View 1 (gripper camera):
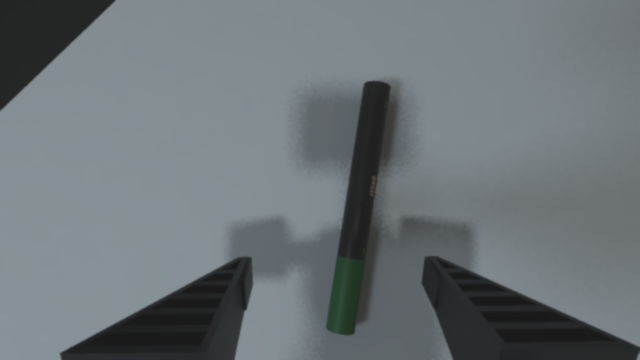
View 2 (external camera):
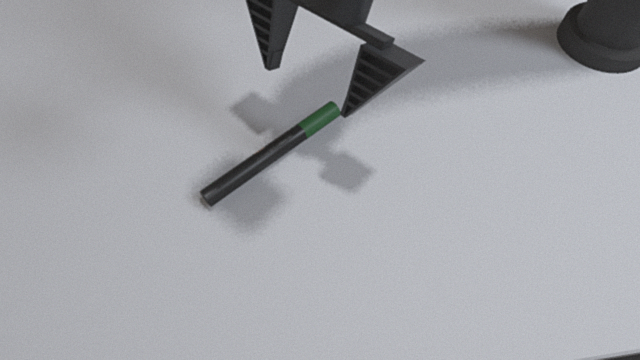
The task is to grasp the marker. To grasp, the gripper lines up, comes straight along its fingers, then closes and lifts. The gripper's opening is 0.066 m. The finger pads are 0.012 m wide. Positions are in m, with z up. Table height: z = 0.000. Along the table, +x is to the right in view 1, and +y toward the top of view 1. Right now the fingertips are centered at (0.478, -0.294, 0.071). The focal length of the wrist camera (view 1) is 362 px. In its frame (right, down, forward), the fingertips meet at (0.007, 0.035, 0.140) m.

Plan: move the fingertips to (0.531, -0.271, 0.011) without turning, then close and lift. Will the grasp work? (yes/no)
no
